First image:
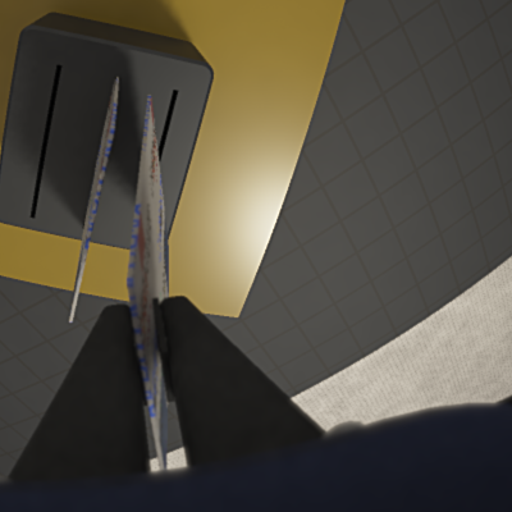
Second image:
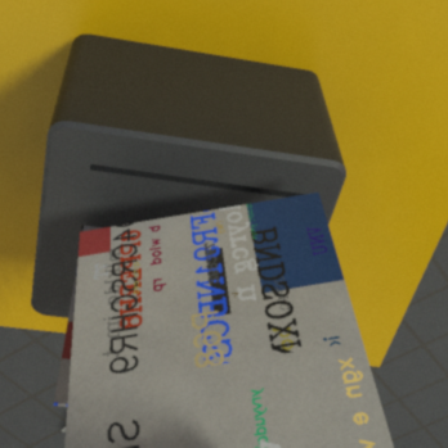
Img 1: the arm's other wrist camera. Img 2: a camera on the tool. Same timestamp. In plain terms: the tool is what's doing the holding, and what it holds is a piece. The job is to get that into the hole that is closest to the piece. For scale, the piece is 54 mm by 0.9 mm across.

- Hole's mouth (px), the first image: [155, 169]
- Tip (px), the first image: [159, 178]
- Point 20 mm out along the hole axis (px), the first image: [159, 195]
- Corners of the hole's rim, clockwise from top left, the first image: [172, 91], [178, 92], [140, 238], [135, 237]
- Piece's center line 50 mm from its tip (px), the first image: [156, 278]
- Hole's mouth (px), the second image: [206, 183]
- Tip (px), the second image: [199, 213]
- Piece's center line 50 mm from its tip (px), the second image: [220, 409]
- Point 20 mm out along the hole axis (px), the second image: [208, 238]
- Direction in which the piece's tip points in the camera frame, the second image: [-0.10, -0.61, 0.79]
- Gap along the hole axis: 11.8 mm
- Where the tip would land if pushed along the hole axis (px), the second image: [198, 181]
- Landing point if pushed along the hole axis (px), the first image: [157, 164]

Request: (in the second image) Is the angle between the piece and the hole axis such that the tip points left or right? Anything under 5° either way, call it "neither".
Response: neither

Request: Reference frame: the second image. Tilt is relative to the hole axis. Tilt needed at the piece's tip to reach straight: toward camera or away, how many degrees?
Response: Away, 4°

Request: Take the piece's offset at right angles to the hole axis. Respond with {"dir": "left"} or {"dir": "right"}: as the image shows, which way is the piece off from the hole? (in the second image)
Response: {"dir": "left"}

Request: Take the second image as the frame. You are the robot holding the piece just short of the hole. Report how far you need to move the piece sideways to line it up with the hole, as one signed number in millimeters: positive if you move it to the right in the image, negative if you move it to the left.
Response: +1.8 mm

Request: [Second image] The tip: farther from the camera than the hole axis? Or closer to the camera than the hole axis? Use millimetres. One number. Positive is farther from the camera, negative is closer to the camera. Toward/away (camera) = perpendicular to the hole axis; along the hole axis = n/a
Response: -0.6

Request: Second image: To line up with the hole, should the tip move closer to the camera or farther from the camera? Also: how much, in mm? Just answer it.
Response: Farther, 0.6 mm

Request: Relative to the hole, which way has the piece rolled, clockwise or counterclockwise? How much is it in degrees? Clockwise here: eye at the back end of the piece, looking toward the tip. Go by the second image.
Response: Counterclockwise, 20°

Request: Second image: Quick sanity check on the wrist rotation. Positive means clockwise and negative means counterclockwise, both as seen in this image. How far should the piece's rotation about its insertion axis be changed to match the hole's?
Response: 20°
